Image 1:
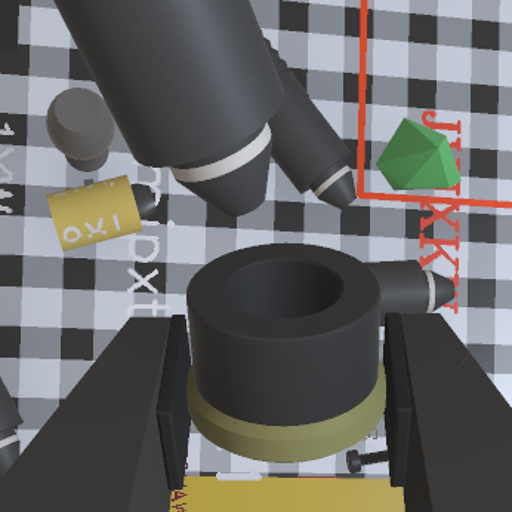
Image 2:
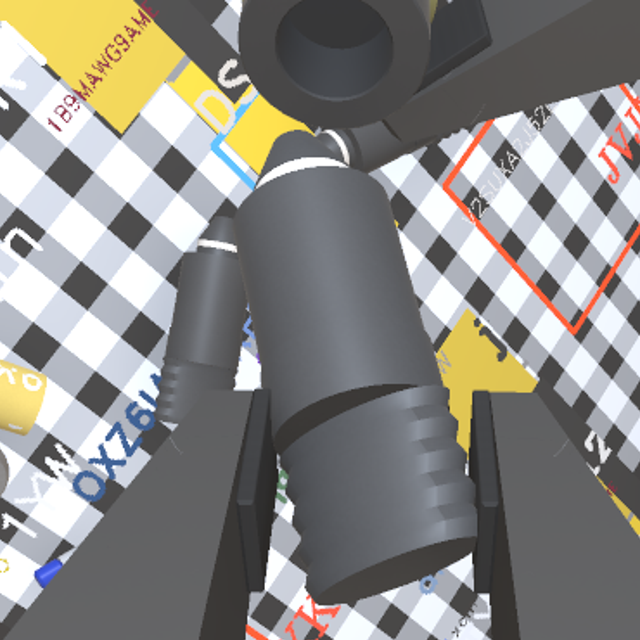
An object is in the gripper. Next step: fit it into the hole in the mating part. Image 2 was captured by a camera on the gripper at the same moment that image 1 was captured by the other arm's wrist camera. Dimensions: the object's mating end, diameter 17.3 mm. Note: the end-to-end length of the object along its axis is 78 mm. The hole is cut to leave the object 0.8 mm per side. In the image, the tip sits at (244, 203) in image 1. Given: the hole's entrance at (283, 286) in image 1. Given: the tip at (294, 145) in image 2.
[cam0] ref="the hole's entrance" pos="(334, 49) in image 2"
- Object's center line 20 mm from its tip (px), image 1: (195, 95)
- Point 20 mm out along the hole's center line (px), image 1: (280, 170)
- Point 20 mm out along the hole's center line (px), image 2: (329, 122)
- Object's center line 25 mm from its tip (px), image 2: (323, 267)
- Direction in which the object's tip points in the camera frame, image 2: [-0.23, -0.89, 0.39]
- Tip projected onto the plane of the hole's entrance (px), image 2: (297, 114)
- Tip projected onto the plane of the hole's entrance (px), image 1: (247, 250)

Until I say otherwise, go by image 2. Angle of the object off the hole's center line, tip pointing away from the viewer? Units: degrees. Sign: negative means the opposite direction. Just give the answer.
-12.4

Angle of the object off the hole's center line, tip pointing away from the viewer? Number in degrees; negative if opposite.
-12.4

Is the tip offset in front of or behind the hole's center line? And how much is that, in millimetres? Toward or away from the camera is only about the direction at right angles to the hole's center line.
13 mm behind

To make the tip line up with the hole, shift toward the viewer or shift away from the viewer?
Toward

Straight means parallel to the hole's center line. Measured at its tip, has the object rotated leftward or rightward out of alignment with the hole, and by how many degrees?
Leftward, 15.1°

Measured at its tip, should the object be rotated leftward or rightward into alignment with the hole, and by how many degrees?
Rightward, 15.1°

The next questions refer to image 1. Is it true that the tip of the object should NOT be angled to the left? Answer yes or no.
no

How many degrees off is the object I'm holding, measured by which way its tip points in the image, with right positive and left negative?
19.3°

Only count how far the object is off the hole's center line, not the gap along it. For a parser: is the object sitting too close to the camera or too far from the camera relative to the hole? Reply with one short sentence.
It is too far from the camera.

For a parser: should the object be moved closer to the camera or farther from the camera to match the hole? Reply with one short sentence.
It should be moved closer to the camera.
